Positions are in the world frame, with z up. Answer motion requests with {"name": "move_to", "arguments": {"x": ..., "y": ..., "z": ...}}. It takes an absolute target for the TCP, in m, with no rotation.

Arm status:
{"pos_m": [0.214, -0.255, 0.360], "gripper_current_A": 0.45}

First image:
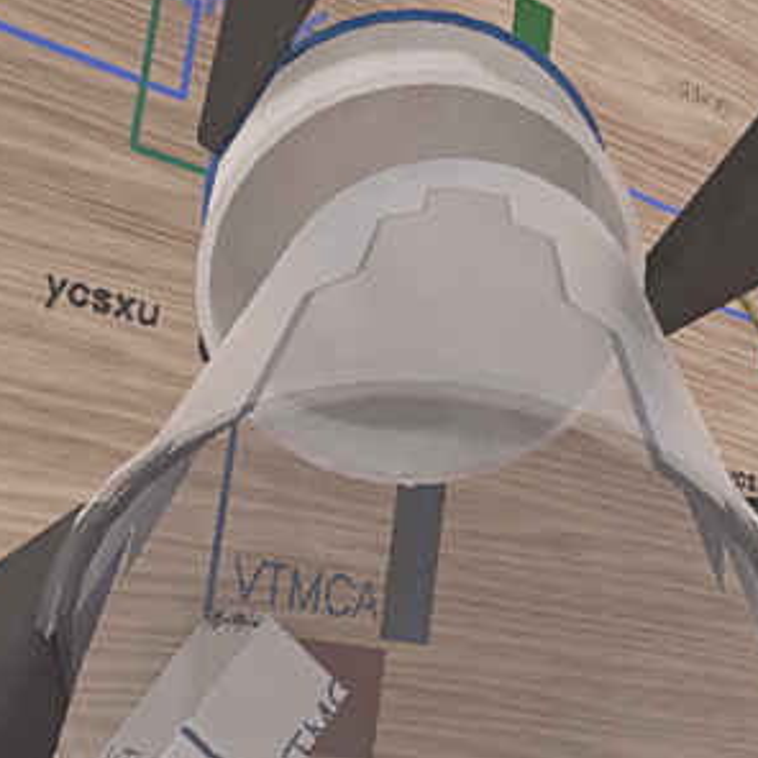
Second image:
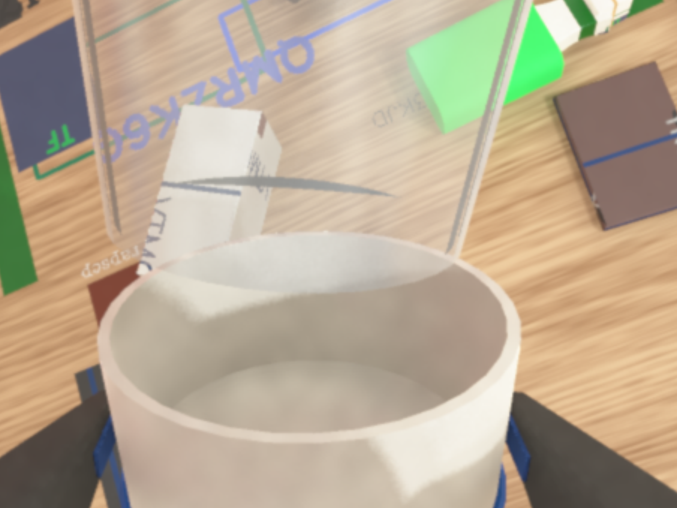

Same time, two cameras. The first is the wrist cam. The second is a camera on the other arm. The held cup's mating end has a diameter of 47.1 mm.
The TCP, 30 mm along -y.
{"name": "move_to", "arguments": {"x": 0.214, "y": -0.285, "z": 0.360}}
